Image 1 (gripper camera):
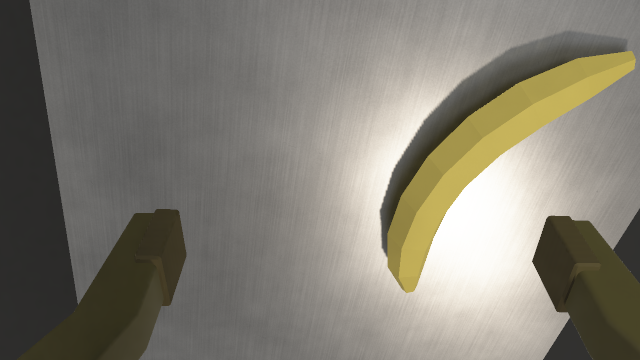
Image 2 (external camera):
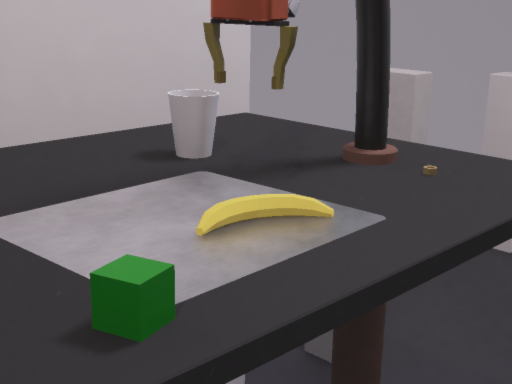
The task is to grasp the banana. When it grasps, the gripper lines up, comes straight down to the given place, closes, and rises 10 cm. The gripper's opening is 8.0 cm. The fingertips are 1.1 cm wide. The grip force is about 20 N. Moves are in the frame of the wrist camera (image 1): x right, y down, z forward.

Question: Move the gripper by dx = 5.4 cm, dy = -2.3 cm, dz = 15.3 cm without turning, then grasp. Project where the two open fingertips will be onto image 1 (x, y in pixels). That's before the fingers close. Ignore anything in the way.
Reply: [364, 159] and [515, 162]

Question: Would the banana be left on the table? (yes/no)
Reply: no

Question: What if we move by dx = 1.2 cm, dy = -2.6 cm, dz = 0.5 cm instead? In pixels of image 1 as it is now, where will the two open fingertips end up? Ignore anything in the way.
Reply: [240, 122] and [580, 128]

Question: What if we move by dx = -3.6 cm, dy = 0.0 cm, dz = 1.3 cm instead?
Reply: [51, 227] and [371, 233]

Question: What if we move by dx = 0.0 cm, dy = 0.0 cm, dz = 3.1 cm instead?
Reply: [212, 221] and [491, 226]

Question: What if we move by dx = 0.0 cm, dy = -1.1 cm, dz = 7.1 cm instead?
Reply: [235, 182] and [455, 186]

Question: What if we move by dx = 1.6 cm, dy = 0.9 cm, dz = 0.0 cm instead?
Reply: [252, 272] and [607, 278]

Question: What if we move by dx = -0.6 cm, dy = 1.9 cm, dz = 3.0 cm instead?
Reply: [188, 289] and [470, 294]

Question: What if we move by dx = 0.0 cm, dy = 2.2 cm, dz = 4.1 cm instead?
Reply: [219, 289] and [480, 294]
